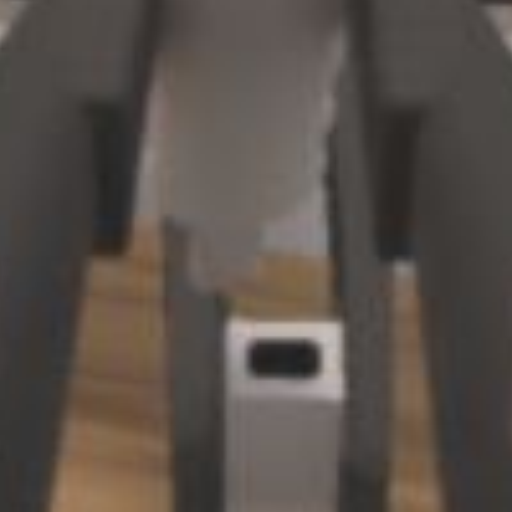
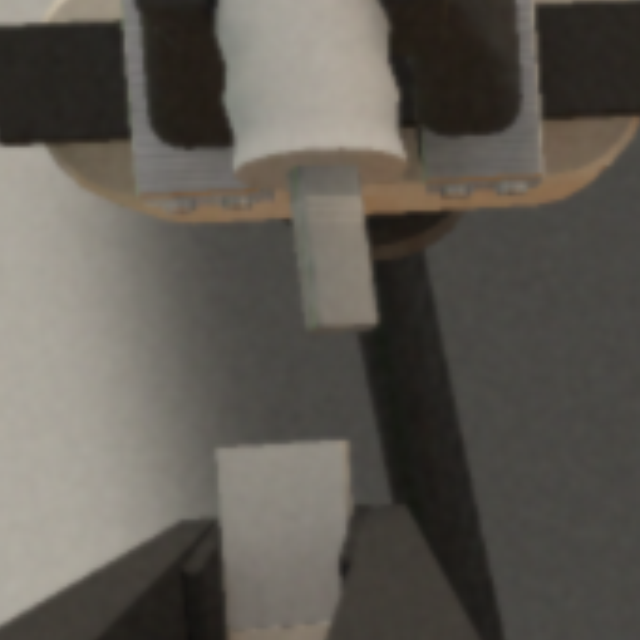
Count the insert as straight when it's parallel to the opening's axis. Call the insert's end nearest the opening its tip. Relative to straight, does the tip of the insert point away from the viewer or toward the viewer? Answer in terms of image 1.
away

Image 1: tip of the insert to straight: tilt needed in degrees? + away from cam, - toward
-5°

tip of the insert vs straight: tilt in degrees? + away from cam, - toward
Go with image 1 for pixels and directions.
+5°

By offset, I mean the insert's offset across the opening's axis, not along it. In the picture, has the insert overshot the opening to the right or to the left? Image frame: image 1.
It has overshot to the left.

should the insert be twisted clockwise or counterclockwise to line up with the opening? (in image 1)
clockwise

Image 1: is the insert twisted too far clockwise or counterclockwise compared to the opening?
counterclockwise

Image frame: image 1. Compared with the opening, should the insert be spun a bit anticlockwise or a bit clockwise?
clockwise

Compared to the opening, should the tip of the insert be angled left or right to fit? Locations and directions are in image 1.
Right.

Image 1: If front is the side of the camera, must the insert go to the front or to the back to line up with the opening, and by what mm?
To the front, 1 mm.

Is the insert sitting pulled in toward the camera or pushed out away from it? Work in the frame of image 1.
Pushed out away from the camera, 1 mm.

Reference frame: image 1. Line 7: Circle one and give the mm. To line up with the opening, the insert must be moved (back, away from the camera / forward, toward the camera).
Forward, toward the camera, 1 mm
